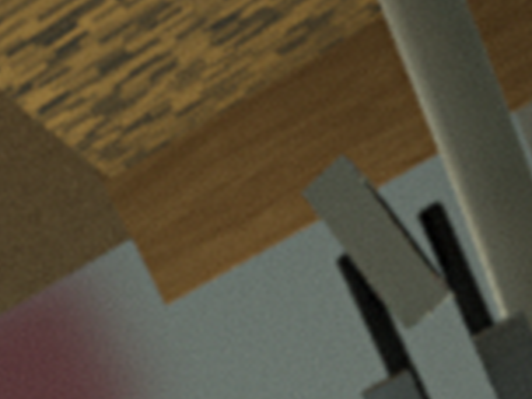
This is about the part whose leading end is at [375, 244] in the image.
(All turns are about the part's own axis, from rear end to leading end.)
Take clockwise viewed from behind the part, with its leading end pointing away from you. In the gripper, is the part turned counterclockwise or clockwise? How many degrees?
12 degrees clockwise

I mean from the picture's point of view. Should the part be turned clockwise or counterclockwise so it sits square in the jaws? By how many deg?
12 degrees clockwise

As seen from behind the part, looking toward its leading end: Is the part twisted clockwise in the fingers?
Yes
